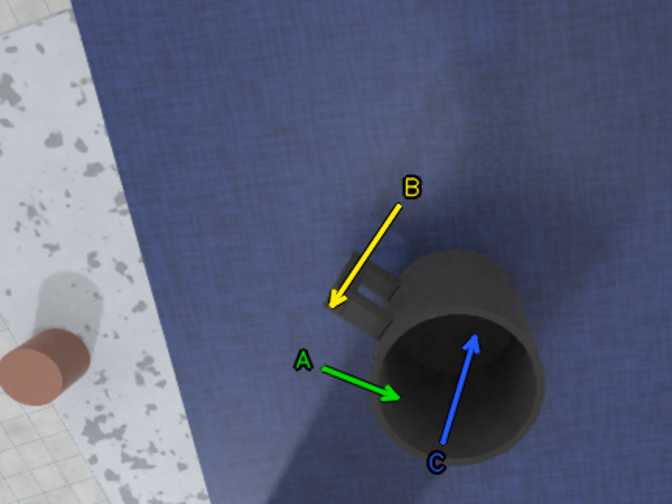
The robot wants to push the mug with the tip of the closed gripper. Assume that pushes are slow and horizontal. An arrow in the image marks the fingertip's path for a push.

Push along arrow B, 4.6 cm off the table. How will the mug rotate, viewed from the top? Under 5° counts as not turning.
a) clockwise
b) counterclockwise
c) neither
b

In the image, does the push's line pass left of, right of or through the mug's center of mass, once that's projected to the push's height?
Left of it

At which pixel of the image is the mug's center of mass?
(444, 334)

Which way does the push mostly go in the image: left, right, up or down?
down

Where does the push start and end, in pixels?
From (398, 205) to (332, 304)
